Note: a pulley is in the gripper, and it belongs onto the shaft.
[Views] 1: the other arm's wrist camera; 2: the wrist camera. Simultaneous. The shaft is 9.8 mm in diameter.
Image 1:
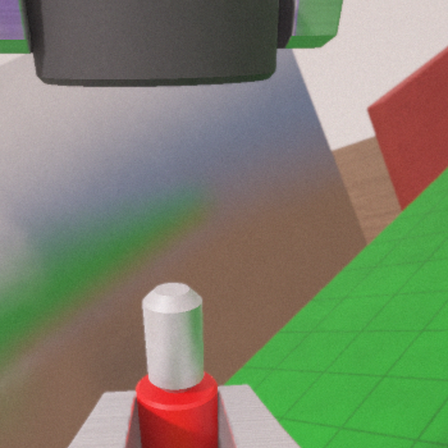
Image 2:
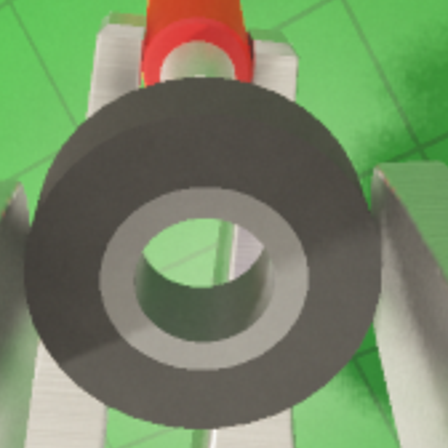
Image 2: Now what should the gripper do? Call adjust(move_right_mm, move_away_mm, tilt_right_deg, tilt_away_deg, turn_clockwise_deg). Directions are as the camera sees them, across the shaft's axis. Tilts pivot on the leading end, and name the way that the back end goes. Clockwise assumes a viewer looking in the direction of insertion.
adjust(0.4, 0.3, 0, 0, 0)
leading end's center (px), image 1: (158, 79)
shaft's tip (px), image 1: (171, 289)
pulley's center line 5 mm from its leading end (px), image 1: (155, 35)
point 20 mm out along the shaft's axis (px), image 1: (165, 157)
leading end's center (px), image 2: (202, 230)
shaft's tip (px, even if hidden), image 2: (200, 121)
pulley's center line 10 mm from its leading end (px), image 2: (204, 280)
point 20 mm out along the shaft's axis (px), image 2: (203, 190)
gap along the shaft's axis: 29.8 mm
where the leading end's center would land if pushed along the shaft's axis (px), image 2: (197, 119)
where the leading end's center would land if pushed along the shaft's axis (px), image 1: (169, 289)
